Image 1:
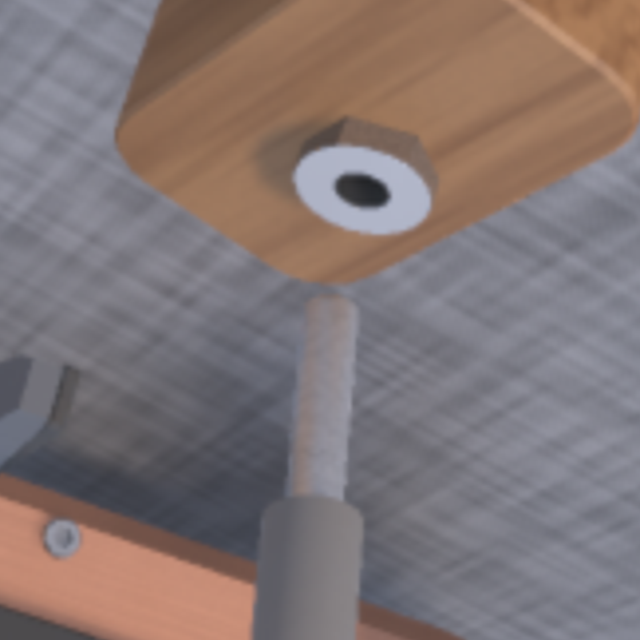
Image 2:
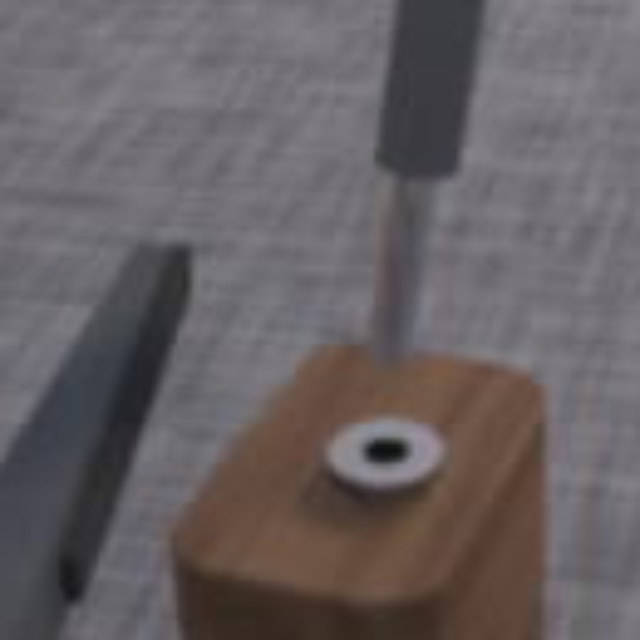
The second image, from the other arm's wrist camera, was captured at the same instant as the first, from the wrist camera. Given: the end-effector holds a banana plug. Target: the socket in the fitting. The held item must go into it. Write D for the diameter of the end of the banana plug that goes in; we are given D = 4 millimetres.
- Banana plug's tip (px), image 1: (330, 305)
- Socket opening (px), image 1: (362, 190)
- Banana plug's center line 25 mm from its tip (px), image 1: (304, 610)
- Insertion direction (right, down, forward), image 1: [0.32, -0.90, 0.31]
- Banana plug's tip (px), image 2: (387, 361)
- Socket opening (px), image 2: (386, 451)
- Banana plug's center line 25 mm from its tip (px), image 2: (429, 82)
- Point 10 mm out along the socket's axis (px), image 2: (382, 353)
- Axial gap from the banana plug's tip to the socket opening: 0.95 cm
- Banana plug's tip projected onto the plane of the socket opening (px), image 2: (390, 454)
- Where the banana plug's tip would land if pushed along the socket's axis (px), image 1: (365, 196)
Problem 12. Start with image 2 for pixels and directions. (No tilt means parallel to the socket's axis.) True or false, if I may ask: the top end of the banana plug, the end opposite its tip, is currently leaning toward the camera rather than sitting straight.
False
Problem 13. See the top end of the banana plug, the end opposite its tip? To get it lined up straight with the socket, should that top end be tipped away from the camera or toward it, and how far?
Toward the camera, 6 degrees.
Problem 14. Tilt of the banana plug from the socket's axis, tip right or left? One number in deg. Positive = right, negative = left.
-10
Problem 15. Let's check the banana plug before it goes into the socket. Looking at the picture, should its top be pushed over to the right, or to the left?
Left
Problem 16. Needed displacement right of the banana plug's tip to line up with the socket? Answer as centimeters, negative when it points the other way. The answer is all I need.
-0.04
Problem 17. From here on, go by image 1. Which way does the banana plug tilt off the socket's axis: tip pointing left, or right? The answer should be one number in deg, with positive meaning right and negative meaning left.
-10
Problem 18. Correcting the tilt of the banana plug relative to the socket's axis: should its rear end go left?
Yes
